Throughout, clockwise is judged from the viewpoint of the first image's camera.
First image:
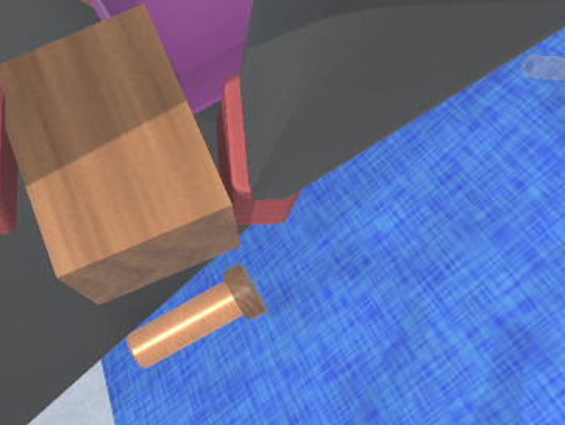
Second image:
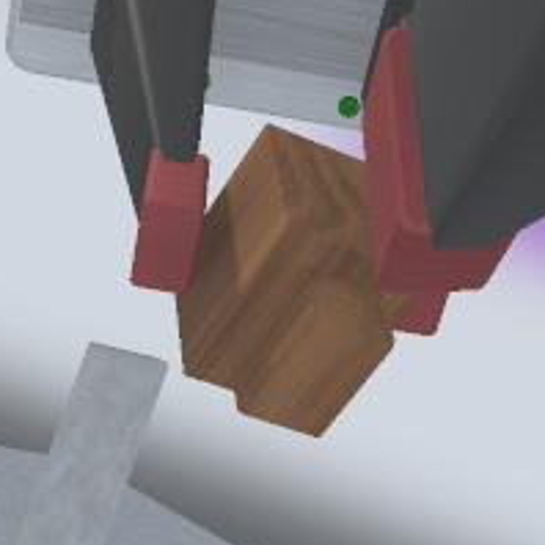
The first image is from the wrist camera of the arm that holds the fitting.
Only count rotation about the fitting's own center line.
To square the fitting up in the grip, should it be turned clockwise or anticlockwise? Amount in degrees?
Clockwise, 19 degrees
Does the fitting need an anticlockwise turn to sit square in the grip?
No
